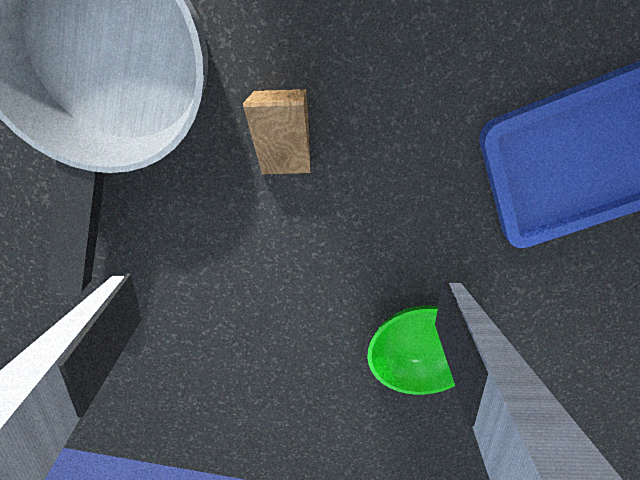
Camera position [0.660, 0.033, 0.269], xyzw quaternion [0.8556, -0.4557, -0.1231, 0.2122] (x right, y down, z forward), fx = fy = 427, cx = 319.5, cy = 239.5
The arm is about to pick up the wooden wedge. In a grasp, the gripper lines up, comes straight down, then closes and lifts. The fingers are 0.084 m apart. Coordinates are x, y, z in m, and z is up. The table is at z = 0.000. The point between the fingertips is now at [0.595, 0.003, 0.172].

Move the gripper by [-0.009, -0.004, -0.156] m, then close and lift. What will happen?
It slips out of the fingers as they lift.

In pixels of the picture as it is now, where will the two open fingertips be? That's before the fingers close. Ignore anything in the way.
[238, 159] and [375, 161]
